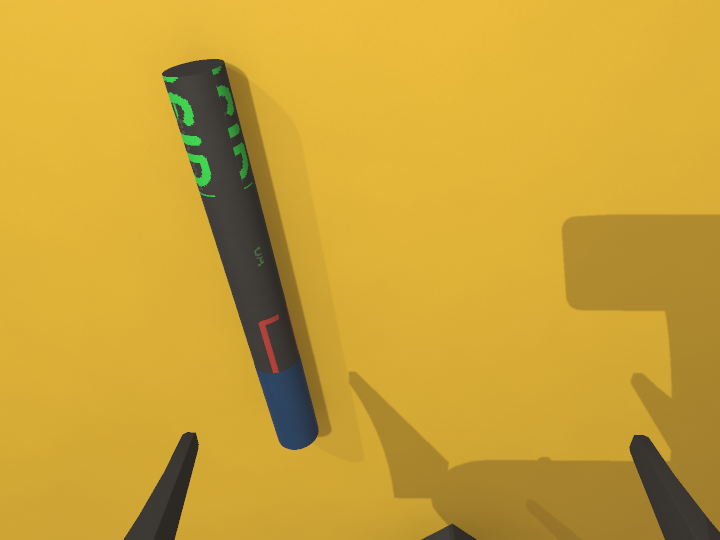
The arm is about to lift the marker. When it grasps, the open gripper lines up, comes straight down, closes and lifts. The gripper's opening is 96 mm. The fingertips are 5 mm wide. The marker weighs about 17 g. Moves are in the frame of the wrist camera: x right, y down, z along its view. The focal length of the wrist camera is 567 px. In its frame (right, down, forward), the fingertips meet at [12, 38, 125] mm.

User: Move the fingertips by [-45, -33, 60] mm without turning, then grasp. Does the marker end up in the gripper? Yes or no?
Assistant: Yes

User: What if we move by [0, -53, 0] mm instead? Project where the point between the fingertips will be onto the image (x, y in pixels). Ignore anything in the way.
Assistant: [413, 198]

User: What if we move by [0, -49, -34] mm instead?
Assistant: [433, 196]

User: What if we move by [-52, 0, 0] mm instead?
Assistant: [180, 439]

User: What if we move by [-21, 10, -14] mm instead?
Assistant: [311, 513]

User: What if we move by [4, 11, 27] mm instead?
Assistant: [418, 452]

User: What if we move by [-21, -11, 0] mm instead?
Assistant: [319, 389]

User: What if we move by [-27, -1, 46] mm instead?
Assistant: [310, 389]
